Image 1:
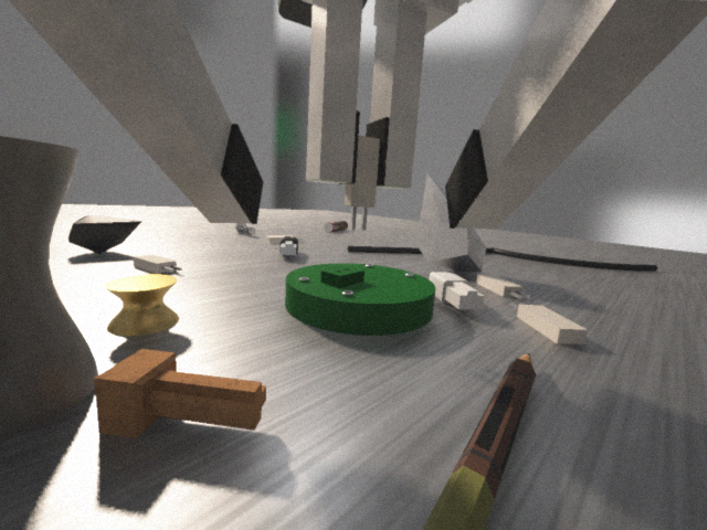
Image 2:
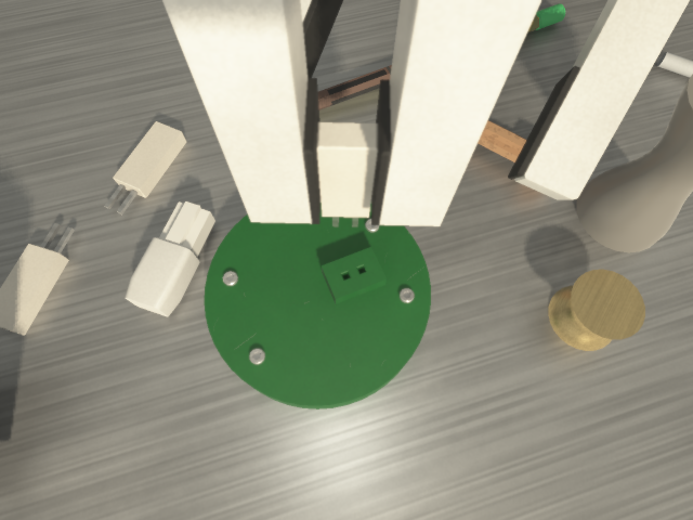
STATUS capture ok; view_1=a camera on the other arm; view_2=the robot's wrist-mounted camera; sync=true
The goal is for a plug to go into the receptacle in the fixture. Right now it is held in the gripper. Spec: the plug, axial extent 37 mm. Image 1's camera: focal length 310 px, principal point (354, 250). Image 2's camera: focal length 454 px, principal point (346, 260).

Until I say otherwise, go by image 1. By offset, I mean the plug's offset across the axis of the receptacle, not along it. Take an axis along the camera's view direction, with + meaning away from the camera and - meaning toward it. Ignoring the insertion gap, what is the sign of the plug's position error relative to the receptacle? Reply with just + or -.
-

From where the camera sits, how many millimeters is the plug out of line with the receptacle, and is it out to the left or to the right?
5.3 mm, to the right

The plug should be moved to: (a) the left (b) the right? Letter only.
a
